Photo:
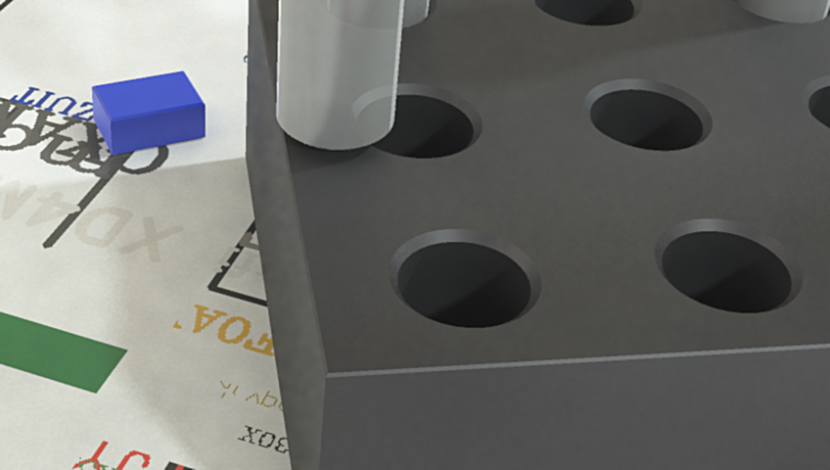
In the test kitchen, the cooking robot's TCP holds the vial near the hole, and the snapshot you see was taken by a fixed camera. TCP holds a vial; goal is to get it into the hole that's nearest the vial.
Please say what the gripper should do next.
Shift the vial 16.1 mm right and 5.2 mm away from the camera. Then push it straight in.
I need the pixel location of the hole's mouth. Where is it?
(416, 119)
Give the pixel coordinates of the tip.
(335, 119)
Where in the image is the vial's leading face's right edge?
(387, 123)
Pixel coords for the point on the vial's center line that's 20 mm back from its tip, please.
(339, 31)
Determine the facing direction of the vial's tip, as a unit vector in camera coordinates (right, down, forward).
[-0.08, 0.78, 0.62]
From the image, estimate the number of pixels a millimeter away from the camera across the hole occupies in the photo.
2.8
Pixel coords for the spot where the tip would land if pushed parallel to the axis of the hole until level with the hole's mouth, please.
(334, 127)
